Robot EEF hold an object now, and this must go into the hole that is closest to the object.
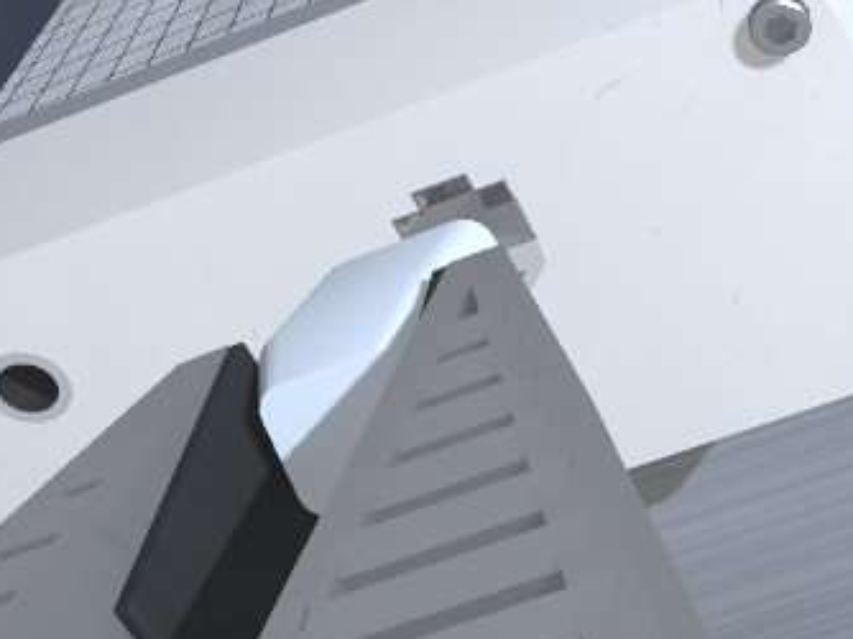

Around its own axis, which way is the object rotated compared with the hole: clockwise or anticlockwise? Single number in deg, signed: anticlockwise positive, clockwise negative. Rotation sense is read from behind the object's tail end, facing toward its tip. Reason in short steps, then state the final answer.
Across its tip, its midline runs from (457, 207) to (495, 292)
Matched to the hole, that would run from (458, 207) to (495, 292)
So it's rolled about 1° anticlockwise
Answer: +1

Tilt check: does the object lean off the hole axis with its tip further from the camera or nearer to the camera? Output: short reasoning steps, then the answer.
Tip at (476, 250)
30 mm back along its center line: (378, 395)
If it were straight, that would be at (427, 488)
The difference has a component of 71.0 px nearer to the camera
At about 10.27 px/mm, that's 71.0 / 10.27 = 6.9 mm
Its tail end leans asin(6.9 / 30) = 13° that way, so its tip points further from the camera
Answer: further

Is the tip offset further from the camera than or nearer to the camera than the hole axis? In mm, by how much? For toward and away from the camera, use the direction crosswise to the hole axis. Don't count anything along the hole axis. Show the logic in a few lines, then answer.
Tip at (476, 250), hole at (464, 229)
Gap along the axis ≈ 14.9 mm
Pushed straight in, it lands at (495, 161)
Its miss has a component of 72.4 px nearer to the camera
Scale that way ≈ 8.17 px/mm
Offset = 72.4 / 8.17 = 8.9 mm
Answer: nearer, 8.9 mm

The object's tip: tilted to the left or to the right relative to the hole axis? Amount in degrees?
right, 10°
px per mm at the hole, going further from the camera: 8.0
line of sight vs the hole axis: 36°
